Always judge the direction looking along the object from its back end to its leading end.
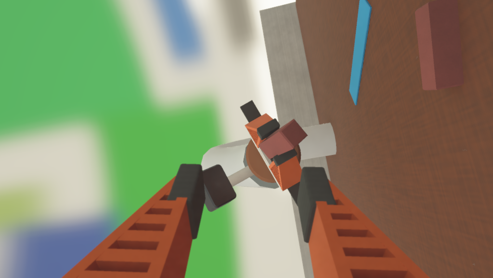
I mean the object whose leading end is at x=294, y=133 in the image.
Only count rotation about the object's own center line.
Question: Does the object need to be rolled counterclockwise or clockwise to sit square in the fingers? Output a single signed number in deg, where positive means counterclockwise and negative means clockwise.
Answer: +12.7
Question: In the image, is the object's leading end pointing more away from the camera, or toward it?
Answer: toward
